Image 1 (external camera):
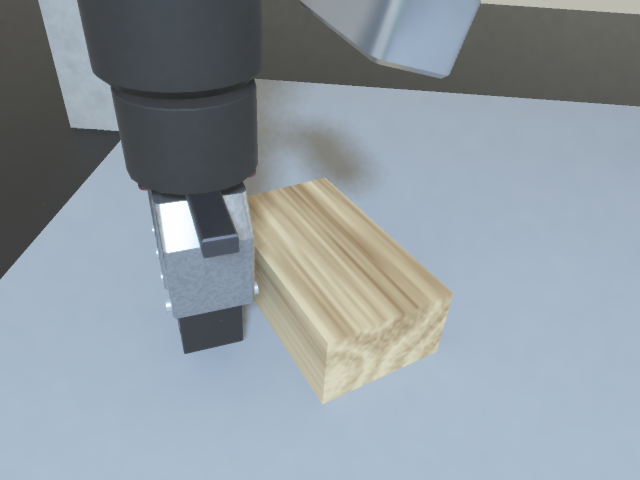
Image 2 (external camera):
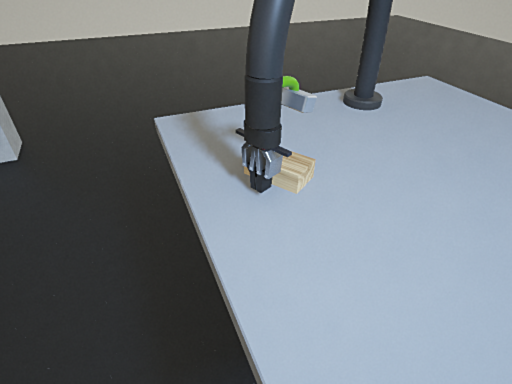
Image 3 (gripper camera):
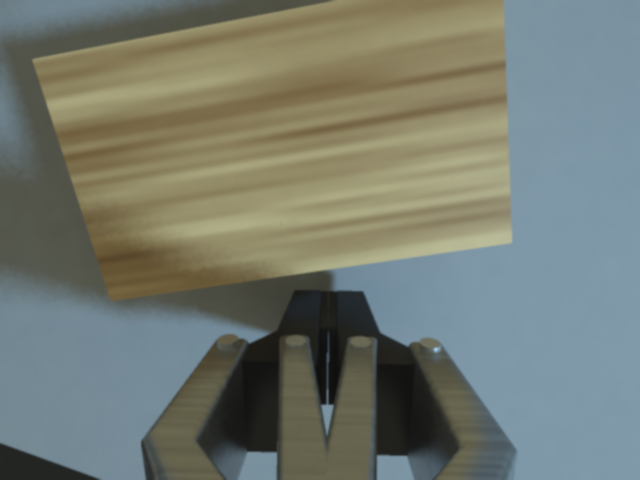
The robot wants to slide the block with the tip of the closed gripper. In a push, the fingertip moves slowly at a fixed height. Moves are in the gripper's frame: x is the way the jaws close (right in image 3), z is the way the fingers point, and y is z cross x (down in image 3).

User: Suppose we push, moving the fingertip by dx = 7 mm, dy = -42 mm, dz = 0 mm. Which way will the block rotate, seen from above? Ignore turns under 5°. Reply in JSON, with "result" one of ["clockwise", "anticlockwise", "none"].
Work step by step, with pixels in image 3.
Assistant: The push goes from [328, 324] to [353, 197].
In image 3, it goes mostly up.
The center of mass is at [290, 153].
The push's line passes right of the center of mass.
Pushing up, right of the center of mass, turns it counterclockwise.
Answer: {"result": "anticlockwise"}

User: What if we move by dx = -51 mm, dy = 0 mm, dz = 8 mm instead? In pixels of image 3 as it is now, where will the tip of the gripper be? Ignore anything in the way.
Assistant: [183, 310]

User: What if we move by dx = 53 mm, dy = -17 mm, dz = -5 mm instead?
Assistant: [506, 284]
